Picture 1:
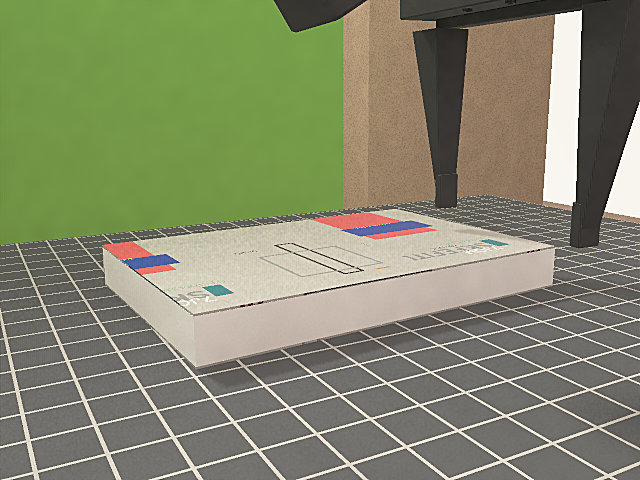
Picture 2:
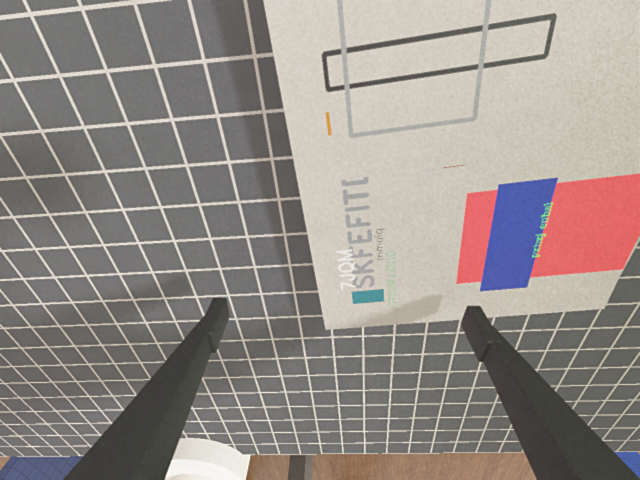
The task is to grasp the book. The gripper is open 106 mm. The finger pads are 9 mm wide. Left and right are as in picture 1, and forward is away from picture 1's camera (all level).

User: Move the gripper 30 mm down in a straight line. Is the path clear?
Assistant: No
